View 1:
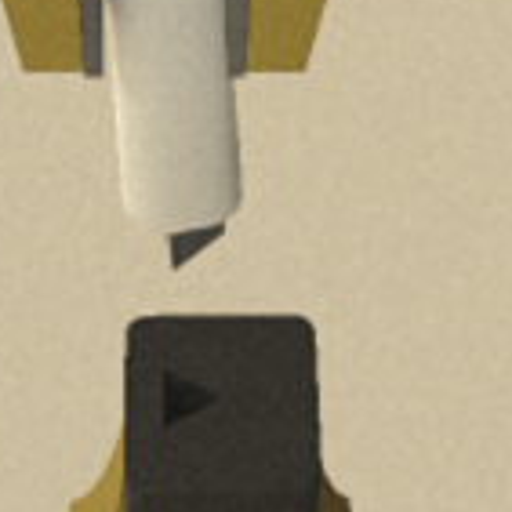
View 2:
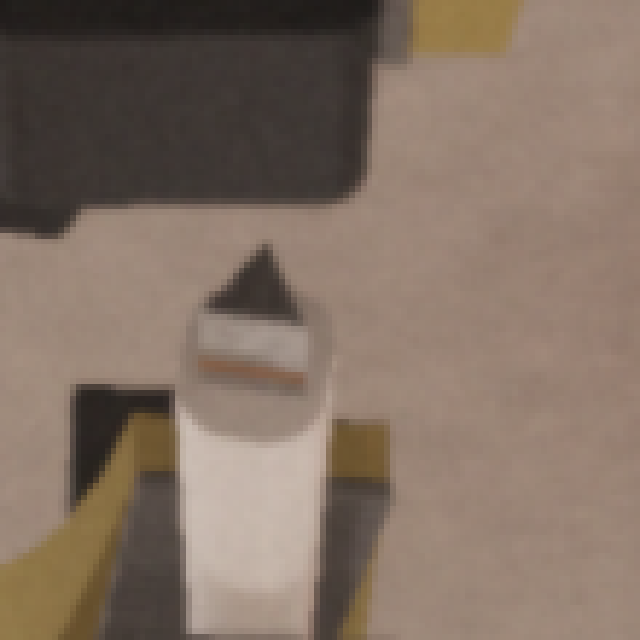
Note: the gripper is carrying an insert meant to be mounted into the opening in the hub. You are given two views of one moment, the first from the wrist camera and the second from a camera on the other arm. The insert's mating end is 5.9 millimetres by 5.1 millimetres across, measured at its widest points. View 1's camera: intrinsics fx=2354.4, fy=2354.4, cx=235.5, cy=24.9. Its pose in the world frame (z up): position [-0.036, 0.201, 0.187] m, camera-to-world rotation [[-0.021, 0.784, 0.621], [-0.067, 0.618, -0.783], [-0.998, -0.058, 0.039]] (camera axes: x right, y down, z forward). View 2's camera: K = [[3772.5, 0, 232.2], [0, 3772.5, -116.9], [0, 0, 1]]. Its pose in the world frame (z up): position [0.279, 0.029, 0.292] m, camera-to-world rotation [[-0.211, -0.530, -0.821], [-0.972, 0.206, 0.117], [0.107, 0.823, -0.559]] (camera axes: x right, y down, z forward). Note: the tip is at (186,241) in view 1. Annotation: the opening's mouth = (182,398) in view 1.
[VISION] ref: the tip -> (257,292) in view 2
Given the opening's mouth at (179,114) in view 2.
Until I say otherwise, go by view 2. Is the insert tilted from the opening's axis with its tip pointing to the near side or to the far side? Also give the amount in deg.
far side, 2°

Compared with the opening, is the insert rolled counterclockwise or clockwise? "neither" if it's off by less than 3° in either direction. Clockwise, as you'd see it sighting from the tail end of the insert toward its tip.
counterclockwise

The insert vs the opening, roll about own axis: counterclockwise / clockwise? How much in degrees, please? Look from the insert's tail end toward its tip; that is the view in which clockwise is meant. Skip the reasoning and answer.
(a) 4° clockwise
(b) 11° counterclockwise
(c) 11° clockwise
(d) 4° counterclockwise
b

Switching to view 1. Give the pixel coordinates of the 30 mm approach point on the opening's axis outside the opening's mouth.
(181,209)

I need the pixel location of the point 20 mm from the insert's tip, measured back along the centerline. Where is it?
(175,98)

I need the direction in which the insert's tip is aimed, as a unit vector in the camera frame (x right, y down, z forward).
[0.03, 0.63, 0.77]

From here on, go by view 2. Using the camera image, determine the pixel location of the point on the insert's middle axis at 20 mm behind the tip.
(254,466)

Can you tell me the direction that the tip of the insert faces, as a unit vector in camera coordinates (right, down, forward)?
[0.00, -0.59, -0.81]

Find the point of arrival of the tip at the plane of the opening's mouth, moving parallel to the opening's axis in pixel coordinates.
(262,106)

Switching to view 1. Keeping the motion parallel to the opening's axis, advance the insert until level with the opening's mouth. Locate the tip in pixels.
(186,359)

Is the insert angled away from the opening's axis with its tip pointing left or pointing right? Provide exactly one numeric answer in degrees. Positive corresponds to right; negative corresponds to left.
2
